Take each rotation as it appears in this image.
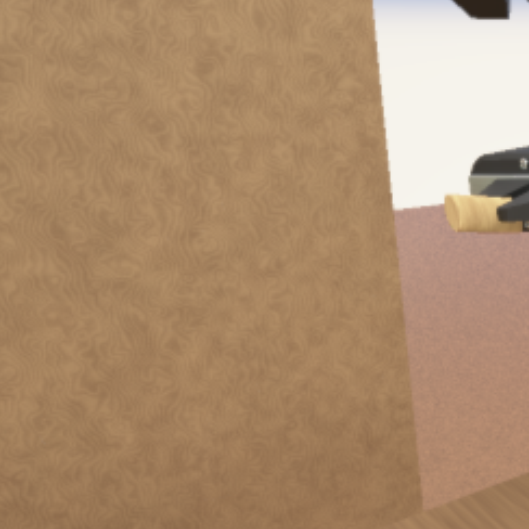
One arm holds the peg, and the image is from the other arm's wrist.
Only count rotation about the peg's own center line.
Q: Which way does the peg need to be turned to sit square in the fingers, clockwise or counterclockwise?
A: clockwise
